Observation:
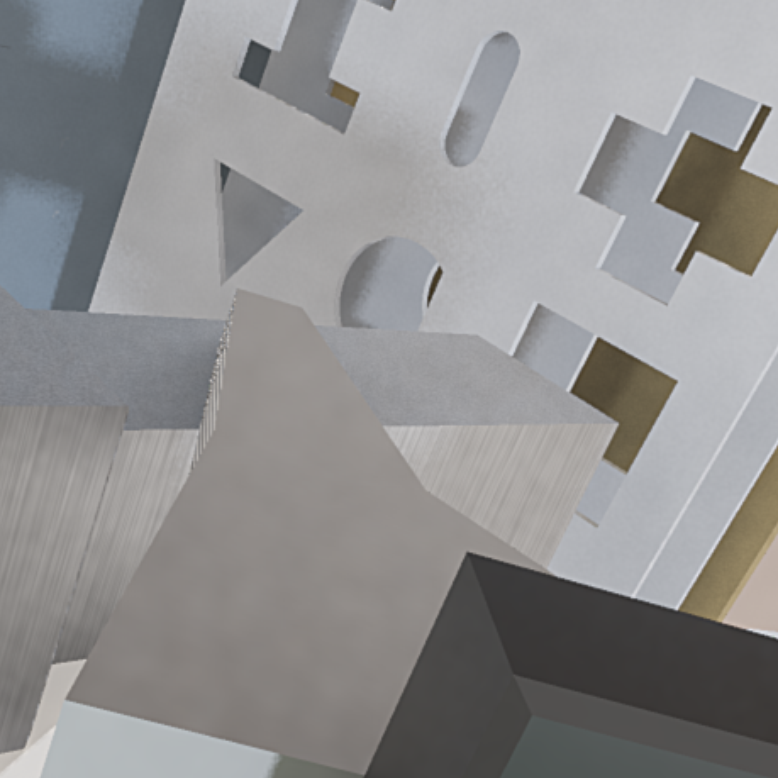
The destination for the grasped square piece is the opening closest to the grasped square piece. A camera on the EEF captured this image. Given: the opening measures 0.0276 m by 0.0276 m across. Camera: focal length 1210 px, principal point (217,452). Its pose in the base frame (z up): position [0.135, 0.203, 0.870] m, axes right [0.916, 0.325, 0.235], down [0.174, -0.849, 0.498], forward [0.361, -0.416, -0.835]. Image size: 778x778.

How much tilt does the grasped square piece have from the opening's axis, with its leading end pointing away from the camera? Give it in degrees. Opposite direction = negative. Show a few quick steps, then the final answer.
If it were straight, the grasped square piece would be seen about 29° from end-on
It's seen about 38° from end-on
Its rear end leans 38 - 29 = 9° further from the camera, so its leading end points nearer to the camera
So: -9
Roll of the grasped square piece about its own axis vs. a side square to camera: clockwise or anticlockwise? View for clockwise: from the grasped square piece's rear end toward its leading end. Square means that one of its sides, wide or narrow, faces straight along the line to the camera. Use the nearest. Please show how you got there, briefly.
Across its leading end, its midline runs from (476,532) to (545,382)
Square to the camera, that would run from (514,546) to (506,372)
So it's rolled about 32° clockwise
So: clockwise
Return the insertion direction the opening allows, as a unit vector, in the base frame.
[0.86, 0.00, -0.51]
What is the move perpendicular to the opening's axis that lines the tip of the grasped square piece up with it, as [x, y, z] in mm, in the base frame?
[-3.2, 1.7, -5.4]
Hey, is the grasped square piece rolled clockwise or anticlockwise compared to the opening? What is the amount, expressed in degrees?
anticlockwise, 2°
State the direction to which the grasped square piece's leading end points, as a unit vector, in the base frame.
[0.94, 0.01, -0.35]
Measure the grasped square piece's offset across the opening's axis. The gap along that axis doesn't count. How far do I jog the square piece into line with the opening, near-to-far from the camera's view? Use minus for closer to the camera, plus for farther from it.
+3.6 mm
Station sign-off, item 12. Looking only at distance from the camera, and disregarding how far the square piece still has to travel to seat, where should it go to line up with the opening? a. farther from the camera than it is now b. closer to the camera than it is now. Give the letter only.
a
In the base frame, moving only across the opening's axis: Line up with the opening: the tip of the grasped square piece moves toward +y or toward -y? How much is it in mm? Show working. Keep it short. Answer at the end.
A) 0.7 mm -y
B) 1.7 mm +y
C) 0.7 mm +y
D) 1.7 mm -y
Move toward the bottom of the picture ≈ -5.4 mm, along [0.33, -0.75, 0.56]
Move further from the camera ≈ 3.6 mm, along [-0.38, -0.66, -0.65]
y: -5.4 × -0.75 + 3.6 × -0.66 = 1.7 mm
So: B
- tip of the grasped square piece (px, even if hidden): (510,459)
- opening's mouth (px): (565,413)
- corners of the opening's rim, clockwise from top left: (533,300), (678,381), (597,528), (465,442)
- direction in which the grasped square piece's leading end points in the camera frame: [0.78, -0.02, 0.63]
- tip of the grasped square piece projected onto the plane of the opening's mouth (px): (592,441)
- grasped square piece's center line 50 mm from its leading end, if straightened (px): (298,506)
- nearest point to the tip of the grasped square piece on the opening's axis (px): (481,428)
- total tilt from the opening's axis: 10°
